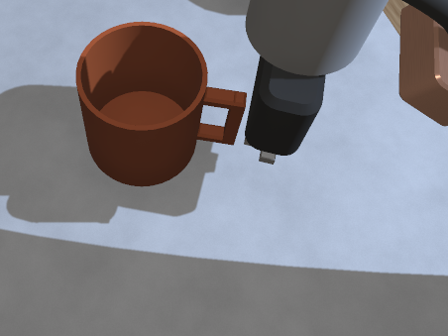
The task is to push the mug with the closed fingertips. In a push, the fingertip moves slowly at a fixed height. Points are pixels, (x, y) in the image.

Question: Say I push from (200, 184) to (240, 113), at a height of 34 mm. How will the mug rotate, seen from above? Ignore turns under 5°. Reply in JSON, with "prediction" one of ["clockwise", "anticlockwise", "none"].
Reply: {"prediction": "anticlockwise"}
